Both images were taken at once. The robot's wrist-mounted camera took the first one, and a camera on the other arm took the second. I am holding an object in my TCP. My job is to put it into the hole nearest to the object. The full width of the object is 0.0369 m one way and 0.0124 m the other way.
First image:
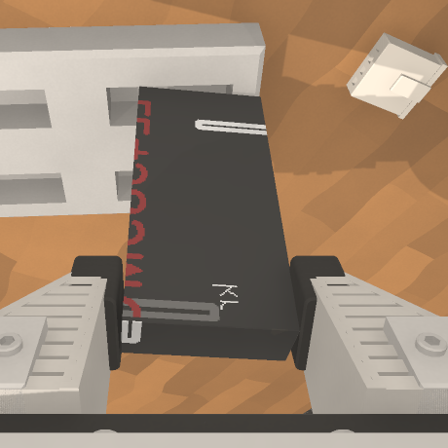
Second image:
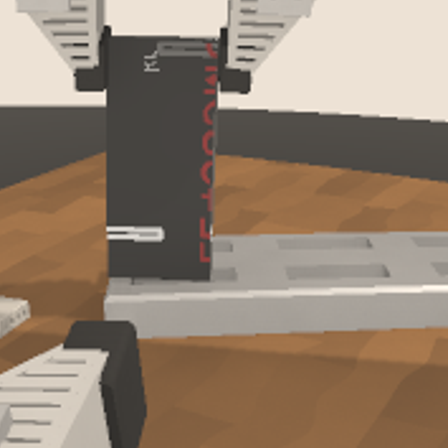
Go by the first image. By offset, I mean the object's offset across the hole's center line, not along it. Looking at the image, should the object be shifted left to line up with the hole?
Yes
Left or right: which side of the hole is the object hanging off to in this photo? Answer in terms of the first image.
right
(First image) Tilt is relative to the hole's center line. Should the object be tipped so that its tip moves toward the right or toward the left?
Its tip should move toward the left.
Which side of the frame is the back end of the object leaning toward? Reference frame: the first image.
Left
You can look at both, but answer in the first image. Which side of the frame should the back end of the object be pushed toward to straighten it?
Right
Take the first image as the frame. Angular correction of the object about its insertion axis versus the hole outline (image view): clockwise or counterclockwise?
counterclockwise
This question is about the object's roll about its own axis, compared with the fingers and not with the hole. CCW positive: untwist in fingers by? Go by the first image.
+6°
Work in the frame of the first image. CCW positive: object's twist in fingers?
-6°
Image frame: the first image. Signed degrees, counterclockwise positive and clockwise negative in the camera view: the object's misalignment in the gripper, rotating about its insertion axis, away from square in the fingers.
-6°
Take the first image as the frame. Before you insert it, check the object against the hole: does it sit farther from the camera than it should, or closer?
Farther
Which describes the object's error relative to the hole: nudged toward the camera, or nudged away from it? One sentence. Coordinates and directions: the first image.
It's nudged away from the camera.
